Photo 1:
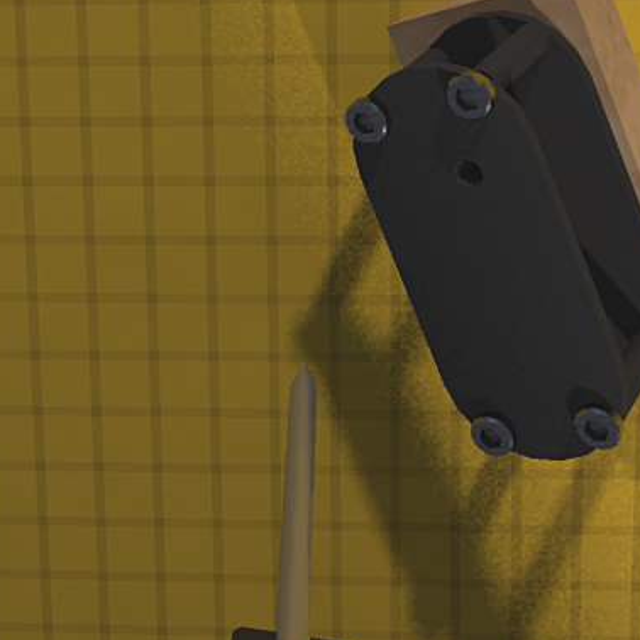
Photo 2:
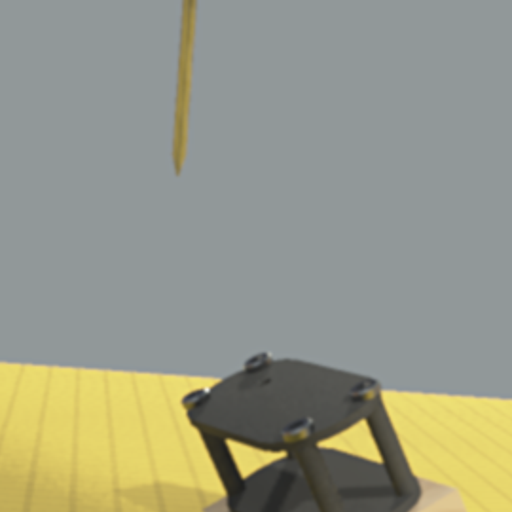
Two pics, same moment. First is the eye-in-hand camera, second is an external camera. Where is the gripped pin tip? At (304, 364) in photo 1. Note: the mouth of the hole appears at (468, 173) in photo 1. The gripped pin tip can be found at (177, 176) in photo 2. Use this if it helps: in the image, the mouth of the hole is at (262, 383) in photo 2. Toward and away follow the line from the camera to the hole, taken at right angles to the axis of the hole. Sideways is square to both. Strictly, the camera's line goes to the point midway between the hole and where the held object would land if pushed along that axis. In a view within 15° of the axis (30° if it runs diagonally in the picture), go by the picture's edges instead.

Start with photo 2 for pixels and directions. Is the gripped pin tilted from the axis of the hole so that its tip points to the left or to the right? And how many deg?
left, 27°
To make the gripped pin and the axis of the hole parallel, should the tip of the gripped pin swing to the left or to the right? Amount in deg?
right, 27°
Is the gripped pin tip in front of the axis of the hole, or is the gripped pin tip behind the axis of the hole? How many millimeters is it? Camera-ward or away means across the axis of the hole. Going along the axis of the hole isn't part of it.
in front, 1.8 mm
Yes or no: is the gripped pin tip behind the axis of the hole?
no
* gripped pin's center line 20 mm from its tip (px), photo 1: (298, 481)
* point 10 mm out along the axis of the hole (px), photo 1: (439, 203)
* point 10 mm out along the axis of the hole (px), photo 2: (244, 342)
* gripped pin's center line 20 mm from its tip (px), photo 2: (184, 81)
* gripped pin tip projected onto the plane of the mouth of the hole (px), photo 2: (267, 383)
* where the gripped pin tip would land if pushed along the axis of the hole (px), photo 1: (476, 186)
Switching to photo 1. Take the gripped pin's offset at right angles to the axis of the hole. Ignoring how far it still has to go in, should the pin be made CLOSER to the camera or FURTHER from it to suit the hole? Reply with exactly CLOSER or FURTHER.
CLOSER
